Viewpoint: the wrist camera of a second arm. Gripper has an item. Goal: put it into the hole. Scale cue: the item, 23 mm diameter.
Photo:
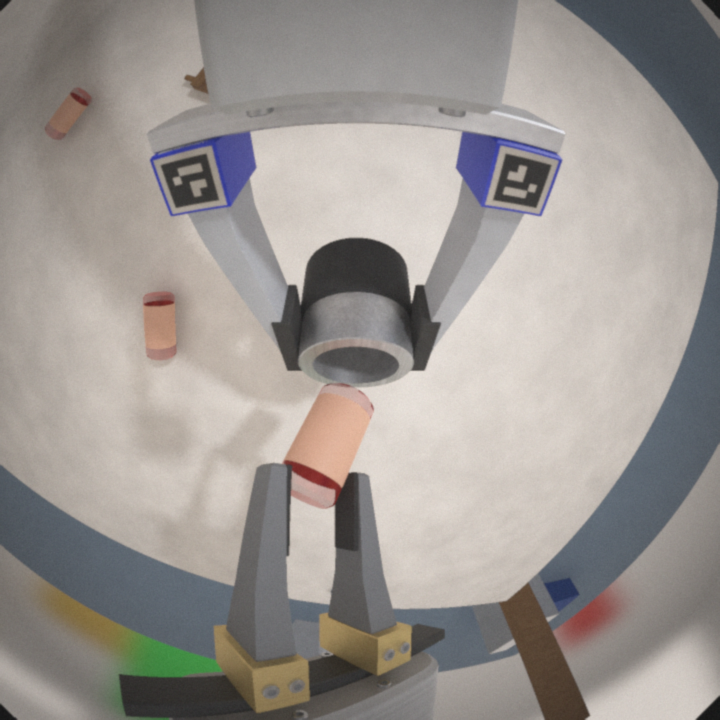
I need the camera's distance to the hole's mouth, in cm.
11.6 cm
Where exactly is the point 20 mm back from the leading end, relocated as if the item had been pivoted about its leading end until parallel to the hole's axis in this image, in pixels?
(348, 446)
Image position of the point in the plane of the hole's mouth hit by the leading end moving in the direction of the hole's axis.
(349, 380)
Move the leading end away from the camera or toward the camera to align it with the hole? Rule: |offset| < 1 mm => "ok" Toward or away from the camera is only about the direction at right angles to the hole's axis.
Toward
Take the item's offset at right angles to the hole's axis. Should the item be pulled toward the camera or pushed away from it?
pulled
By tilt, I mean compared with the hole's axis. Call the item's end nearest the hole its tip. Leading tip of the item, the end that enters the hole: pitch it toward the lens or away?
Toward the lens
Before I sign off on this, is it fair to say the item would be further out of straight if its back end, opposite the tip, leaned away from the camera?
No
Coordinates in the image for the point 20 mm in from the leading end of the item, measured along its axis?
(328, 439)
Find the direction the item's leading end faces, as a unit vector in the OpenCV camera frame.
[0.36, -0.73, 0.58]
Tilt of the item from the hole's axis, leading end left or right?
Right
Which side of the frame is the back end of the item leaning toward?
Left
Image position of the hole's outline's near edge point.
(356, 346)
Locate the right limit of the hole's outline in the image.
(398, 367)
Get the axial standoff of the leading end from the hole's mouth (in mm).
8
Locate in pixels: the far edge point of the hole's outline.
(355, 383)
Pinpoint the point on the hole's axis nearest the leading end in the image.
(355, 386)
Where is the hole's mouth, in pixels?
(355, 367)
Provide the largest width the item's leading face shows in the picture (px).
47
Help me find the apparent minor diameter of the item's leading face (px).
22
